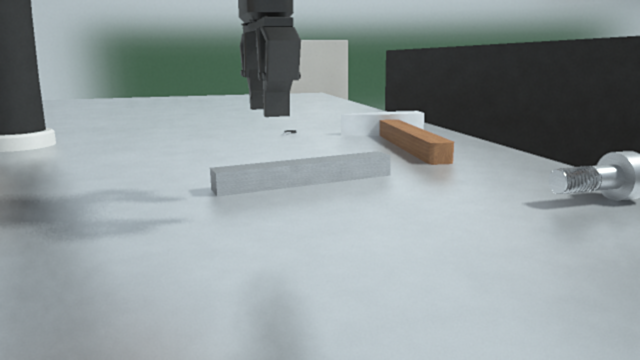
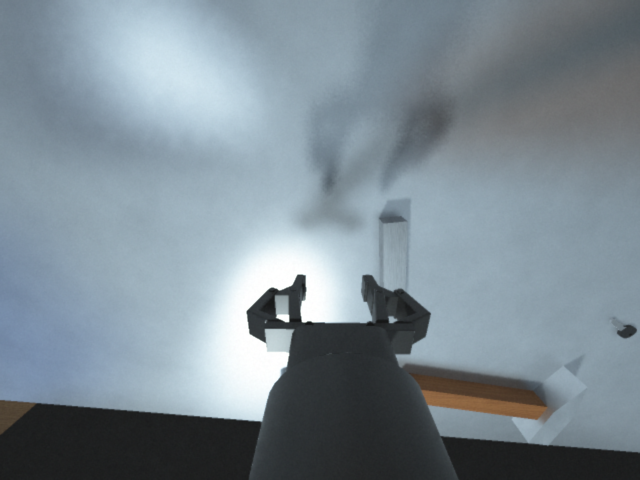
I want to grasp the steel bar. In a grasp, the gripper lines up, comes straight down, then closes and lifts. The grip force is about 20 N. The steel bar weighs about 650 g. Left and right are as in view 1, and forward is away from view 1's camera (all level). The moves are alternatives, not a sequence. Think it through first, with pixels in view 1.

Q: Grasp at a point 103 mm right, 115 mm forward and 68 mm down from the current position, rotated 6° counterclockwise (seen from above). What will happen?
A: Open fingertips: (375, 163) and (399, 172)
Their height above the table: 6 mm
Way in: clear.
The fingers overlap it by 14 mm from their tips.
Width at the pads: 23 mm
Once gripped, the pads press on it head-on.
Weight: about 650 g
Center of mass: (304, 171), 83 mm horizontally from the middle of where it's gripped
That's more twist than the pads can resist.
Answer: It swings in the fingers, since they grip too far from its center of mass.

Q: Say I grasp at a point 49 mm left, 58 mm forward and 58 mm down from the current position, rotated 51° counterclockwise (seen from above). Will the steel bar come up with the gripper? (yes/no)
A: Open fingertips: (199, 170) and (244, 174)
Their height above the table: 16 mm
Way in: a finger hits the steel bar at (249, 168).
Answer: no

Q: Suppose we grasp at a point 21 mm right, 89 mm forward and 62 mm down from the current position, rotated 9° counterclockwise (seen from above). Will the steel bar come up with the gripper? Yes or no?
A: Open fingertips: (293, 164) and (314, 173)
Their height above the table: 12 mm
Way in: clear.
The fingers overlap it by 8 mm from their tips.
Width at the pads: 23 mm
Once gripped, the pads press on it head-on.
Weight: about 650 g
Center of mass: (304, 171), 1 mm horizontally from the middle of where it's gripped
The pads can hold that.
Answer: Yes

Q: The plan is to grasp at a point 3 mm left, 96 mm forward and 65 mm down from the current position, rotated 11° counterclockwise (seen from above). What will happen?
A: Open fingertips: (268, 165) and (288, 175)
Their height above the table: 9 mm
Way in: a finger hits the steel bar at (295, 162).
Answer: A finger hits the steel bar on the way in.
